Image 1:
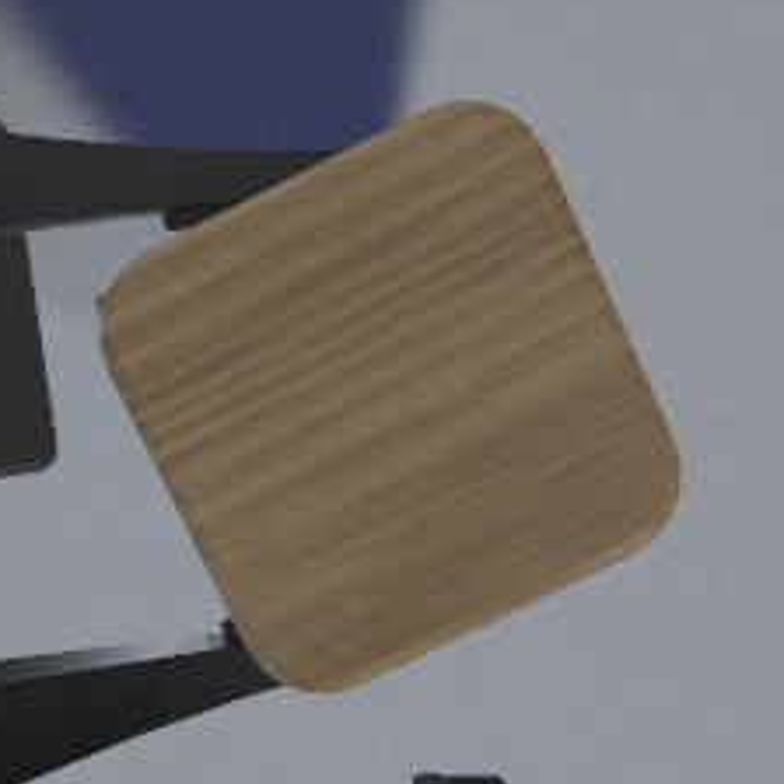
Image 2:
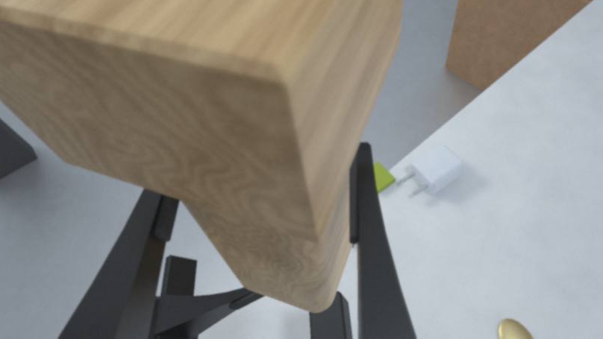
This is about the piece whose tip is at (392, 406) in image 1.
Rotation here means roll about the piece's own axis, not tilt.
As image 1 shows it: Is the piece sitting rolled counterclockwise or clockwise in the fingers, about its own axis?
counterclockwise

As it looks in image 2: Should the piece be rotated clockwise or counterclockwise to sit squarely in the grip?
counterclockwise
